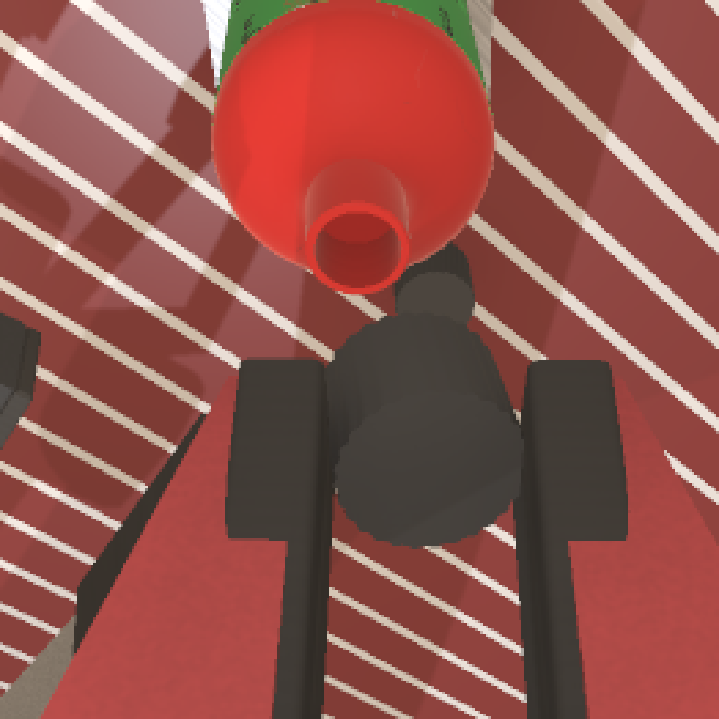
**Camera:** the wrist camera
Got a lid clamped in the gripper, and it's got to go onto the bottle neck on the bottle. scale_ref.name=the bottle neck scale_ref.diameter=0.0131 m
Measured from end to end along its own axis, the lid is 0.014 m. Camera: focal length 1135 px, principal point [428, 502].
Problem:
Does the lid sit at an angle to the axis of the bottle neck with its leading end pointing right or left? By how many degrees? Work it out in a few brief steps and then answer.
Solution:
Leading end at [409, 390]
10 mm back along its center line: [425, 448]
If it were straight, that would be at [415, 456]
The difference has a component of 10.6 px right
At about 10.62 px/mm, that's 10.6 / 10.62 = 1.0 mm
Its rear end leans asin(1.0 / 10) = 6° that way, so its leading end points left
Answer: Left, 6°
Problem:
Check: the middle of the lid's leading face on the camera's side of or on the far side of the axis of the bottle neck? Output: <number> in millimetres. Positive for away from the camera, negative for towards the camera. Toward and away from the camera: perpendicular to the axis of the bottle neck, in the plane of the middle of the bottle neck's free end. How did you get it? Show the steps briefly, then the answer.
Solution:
Leading end at [409, 390], bottle neck at [357, 251]
Gap along the axis ≈ 32.3 mm
Pushed straight on, it lands at [396, 225]
Its miss has a component of 23.8 px towards the camera
Scale that way ≈ 7.23 px/mm
Offset = 23.8 / 7.23 = 3.3 mm
Answer: -3.3
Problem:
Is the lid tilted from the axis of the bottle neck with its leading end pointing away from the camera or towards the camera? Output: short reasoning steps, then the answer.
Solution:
If it were straight, the lid would be seen about 38° from end-on
It's seen about 34° from end-on
Its rear end leans 38 - 34 = 4° towards the camera, so its leading end points away from the camera
Answer: Away
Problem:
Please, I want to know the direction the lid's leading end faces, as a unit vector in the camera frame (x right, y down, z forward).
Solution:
[-0.16, -0.62, 0.77]
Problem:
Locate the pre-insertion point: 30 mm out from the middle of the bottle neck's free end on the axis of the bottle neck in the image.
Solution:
[363, 404]
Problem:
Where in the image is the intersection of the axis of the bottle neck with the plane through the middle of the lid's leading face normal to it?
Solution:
[363, 418]
